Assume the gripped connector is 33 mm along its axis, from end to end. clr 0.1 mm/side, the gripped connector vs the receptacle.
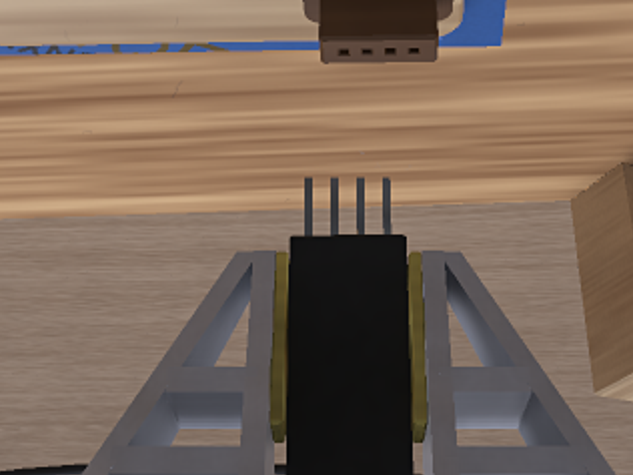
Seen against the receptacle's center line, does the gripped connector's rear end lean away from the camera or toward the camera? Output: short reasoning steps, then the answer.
If it were straight, the gripped connector would be seen about 63° from end-on
It's seen about 76° from end-on
Its rear end leans 76 - 63 = 13° away from the camera, so its tip points toward the camera
=> Away

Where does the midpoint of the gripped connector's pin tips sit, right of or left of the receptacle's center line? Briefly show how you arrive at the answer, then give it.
Tip at (347, 178), receptacle at (378, 51)
Gap along the axis ≈ 15.9 mm
Pushed straight in, it lands at (347, 41)
Its miss has a component of 31.2 px left
Scale that way ≈ 9.28 px/mm
Offset = 31.2 / 9.28 = 3.4 mm
=> Left

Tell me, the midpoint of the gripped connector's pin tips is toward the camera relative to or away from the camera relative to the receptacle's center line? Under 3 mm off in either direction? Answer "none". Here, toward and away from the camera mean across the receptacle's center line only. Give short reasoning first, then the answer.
Tip at (347, 178), receptacle at (378, 51)
Gap along the axis ≈ 15.9 mm
Pushed straight in, it lands at (347, 41)
Its miss has a component of 10.5 px toward the camera
Scale that way ≈ 5.04 px/mm
Offset = 10.5 / 5.04 = 2.1 mm
=> none
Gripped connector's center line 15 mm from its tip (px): (348, 338)
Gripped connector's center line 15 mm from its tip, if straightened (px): (347, 330)
